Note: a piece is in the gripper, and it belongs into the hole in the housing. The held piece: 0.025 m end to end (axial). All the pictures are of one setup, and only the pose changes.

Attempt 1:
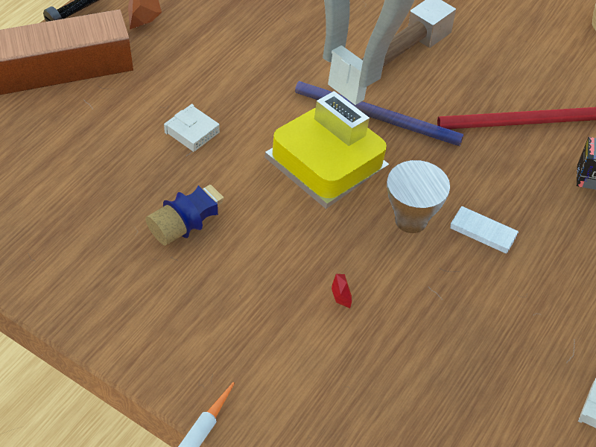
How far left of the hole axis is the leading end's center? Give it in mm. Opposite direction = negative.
0.0
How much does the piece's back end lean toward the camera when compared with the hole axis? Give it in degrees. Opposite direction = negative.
0.0
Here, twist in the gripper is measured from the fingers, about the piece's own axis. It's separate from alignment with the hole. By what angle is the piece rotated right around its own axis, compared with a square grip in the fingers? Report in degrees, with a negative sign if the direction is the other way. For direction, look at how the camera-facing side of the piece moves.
0.0
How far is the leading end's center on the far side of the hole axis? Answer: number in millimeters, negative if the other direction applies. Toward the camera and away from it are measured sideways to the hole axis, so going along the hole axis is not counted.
0.0
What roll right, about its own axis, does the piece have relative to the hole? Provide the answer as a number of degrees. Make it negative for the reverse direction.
0.0

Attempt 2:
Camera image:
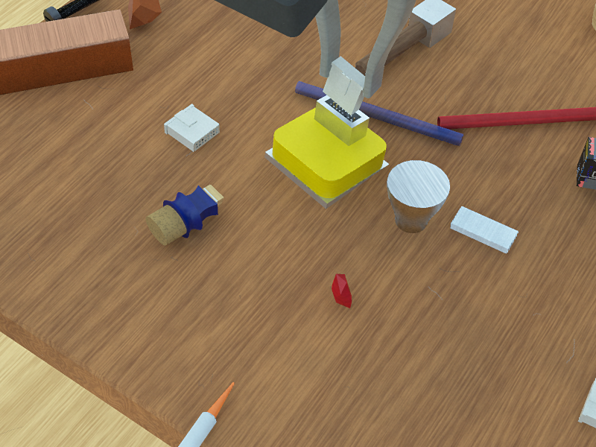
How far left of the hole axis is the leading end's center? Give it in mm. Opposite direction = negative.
2.2
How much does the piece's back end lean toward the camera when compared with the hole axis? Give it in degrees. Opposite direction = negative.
6.2
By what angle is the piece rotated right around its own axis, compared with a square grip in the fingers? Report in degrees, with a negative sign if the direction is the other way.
-7.7
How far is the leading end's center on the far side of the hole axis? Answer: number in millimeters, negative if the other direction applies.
-1.4
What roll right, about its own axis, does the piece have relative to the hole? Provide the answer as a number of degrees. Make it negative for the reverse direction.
5.6

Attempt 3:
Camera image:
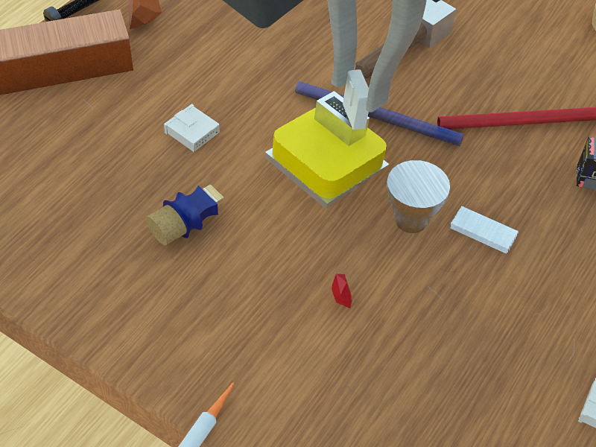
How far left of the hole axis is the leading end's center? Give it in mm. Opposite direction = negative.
-7.1
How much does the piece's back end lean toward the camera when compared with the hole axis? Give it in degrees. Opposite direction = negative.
0.0
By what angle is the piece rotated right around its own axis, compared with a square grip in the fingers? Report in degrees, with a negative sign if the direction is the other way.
-29.3
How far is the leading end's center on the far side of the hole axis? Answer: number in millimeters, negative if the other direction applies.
-7.7
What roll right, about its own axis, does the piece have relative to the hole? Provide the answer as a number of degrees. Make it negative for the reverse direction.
-29.3

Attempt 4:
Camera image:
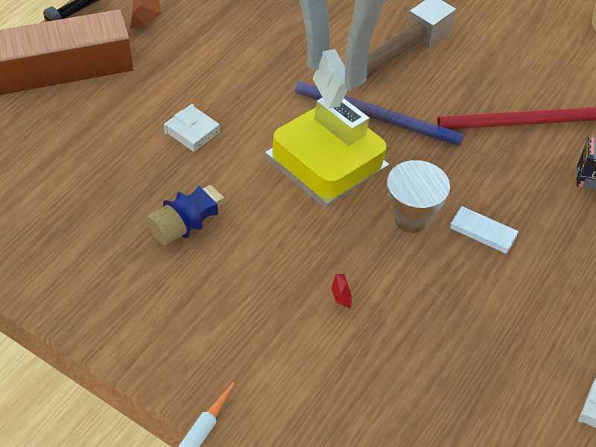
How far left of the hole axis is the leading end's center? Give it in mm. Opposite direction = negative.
11.7
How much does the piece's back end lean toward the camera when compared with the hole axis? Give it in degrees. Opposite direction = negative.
9.9
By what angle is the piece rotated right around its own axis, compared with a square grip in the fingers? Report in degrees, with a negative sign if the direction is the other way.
-16.4
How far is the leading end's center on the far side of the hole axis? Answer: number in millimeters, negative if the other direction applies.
3.7
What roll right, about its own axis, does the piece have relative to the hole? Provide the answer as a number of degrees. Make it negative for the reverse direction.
-16.1

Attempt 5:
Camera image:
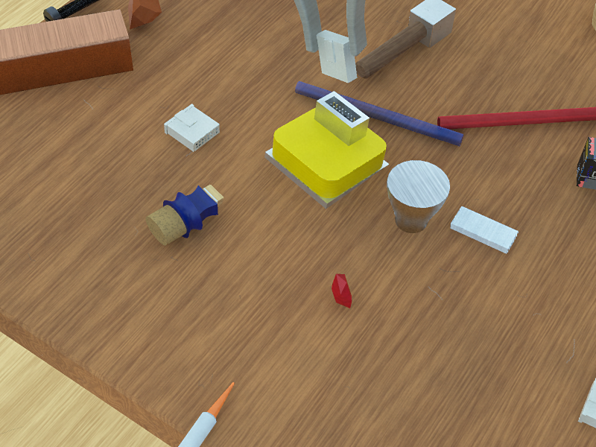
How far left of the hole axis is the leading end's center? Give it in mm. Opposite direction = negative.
5.4
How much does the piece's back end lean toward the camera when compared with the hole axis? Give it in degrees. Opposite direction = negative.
-11.2
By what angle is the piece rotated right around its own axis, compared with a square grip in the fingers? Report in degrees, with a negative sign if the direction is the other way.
-21.7
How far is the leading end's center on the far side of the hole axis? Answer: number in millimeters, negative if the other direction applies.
10.6
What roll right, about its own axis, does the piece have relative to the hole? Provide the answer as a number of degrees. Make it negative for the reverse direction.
-2.0

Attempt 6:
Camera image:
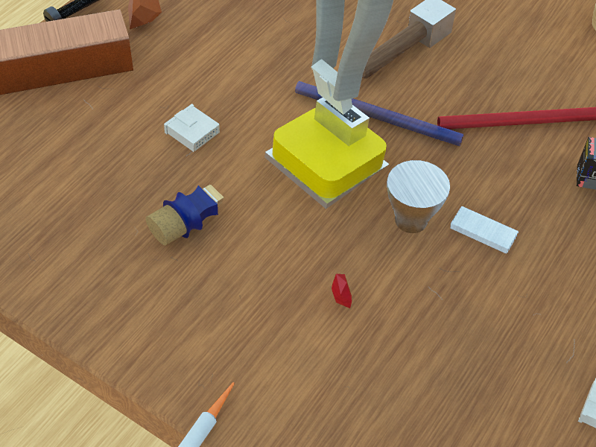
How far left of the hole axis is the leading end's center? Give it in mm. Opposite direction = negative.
5.4
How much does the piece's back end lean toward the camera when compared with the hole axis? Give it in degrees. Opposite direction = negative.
14.1
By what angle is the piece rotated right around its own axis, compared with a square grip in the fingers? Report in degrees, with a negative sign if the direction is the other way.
14.5
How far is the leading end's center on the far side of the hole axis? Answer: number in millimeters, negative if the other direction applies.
1.1
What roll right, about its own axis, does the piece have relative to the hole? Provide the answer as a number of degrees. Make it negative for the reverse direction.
-3.3

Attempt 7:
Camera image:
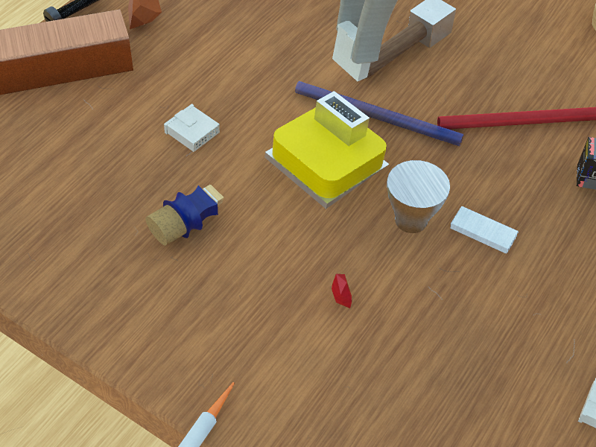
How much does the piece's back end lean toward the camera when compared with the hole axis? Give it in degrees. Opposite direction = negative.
1.6
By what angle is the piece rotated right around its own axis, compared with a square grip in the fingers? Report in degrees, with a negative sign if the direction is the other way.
22.8
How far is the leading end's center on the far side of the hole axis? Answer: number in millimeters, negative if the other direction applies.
5.7
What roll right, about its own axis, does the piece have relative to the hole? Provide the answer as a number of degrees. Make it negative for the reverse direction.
-4.2

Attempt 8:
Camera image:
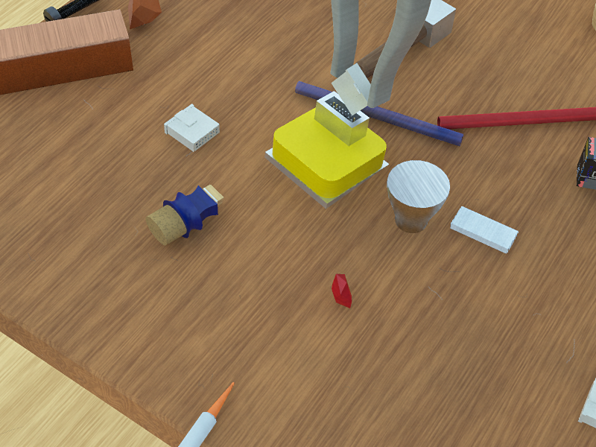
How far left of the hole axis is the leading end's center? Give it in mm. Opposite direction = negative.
-0.6
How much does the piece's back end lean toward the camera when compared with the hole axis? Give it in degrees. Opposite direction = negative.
29.1
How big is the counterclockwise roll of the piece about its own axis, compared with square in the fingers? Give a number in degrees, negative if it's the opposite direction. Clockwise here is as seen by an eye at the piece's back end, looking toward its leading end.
2.1
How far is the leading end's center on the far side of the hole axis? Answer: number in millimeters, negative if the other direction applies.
2.5
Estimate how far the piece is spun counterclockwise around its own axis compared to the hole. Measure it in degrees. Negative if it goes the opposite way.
-0.2
